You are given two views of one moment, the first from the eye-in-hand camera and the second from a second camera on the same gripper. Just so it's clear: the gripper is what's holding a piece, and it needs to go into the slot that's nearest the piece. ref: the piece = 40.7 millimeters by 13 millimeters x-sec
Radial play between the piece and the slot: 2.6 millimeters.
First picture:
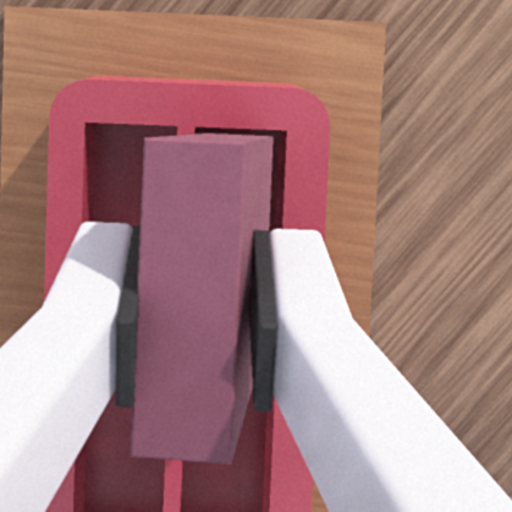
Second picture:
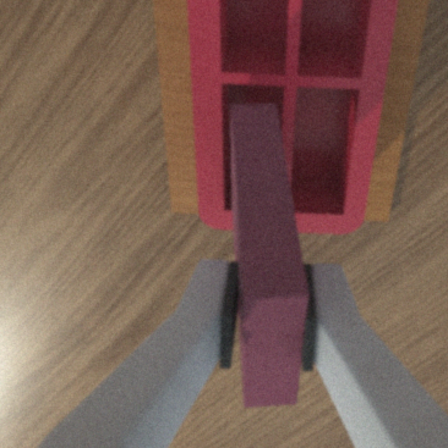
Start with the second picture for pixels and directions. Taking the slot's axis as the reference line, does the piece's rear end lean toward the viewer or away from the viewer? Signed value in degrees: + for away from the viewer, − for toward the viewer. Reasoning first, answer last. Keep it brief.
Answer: If it were straight, the piece would be seen about 33° from end-on
It's seen about 37° from end-on
Its rear end leans 37 - 33 = 4° away from the viewer, so its leading end points toward the viewer
So: 4

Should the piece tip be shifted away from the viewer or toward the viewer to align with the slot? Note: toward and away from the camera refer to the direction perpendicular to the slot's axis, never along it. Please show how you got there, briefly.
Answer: Leading end at (252, 160), slot at (252, 152)
Gap along the axis ≈ 2.2 mm
Pushed straight in, it lands at (252, 156)
Its miss has a component of 3.9 px away from the viewer
Scale that way ≈ 2.73 px/mm
Offset = 3.9 / 2.73 = 1.4 mm
So: toward

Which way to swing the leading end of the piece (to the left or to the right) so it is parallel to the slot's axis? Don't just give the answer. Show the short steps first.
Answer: Leading end at (252, 160)
50 mm back along its center line: (265, 283)
If it were straight, that would be at (242, 273)
The difference has a component of 24.3 px to the right
At about 4.1 px/mm, that's 24.3 / 4.1 = 5.9 mm
Its rear end leans asin(5.9 / 50) = 7° that way, so its leading end points to the left
So: right
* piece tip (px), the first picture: (235, 239)
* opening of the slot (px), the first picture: (236, 244)
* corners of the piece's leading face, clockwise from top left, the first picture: (207, 133), (273, 136), (263, 345), (198, 340)
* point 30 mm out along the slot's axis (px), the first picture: (240, 277)
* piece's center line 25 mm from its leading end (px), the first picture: (223, 255)
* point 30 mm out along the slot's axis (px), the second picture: (246, 212)
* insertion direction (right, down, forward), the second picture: [0.01, -0.61, 0.79]
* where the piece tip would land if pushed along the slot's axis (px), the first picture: (235, 237)

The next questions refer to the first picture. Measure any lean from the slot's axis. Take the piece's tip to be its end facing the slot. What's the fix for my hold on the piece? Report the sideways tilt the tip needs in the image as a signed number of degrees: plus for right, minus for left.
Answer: -6°

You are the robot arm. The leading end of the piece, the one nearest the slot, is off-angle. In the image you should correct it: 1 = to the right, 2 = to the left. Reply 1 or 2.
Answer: 2
